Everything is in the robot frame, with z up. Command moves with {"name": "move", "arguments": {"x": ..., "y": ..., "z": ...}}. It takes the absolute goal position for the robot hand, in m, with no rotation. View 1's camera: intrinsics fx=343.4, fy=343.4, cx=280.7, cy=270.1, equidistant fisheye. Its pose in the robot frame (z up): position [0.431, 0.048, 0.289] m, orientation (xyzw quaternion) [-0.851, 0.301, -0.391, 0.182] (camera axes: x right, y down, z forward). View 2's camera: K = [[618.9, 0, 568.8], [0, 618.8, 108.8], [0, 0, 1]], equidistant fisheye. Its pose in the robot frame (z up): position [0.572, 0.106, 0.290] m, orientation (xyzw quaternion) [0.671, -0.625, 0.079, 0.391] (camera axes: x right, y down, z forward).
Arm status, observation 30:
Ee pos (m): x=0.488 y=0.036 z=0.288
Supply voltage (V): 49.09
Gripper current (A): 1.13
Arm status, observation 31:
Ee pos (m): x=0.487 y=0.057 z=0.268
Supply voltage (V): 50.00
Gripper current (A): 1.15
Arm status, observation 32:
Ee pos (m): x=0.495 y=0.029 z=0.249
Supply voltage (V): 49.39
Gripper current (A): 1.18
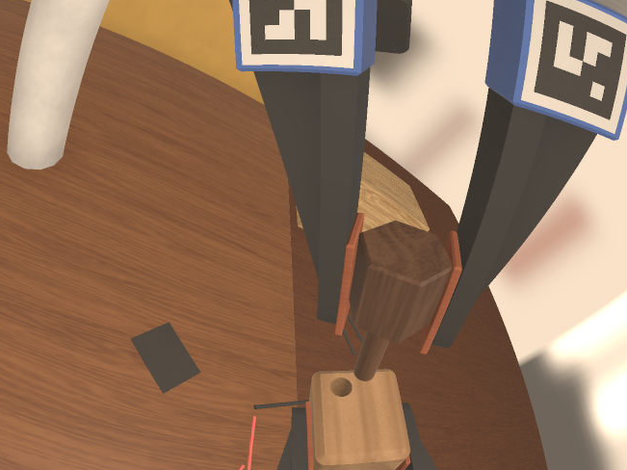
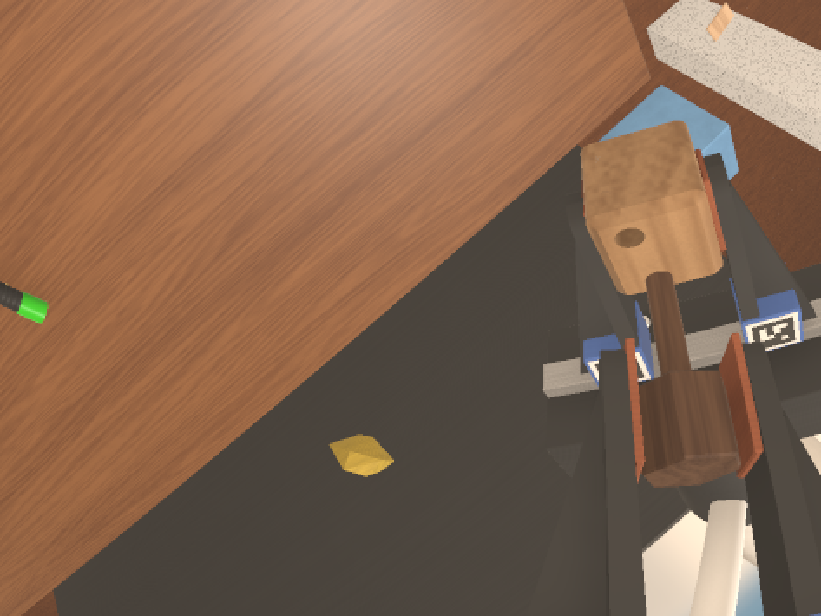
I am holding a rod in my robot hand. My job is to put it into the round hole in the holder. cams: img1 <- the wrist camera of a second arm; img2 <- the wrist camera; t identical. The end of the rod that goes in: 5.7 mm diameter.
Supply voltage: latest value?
49.39 V
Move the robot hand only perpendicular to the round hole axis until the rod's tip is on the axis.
{"name": "move", "arguments": {"x": 0.494, "y": 0.033, "z": 0.246}}
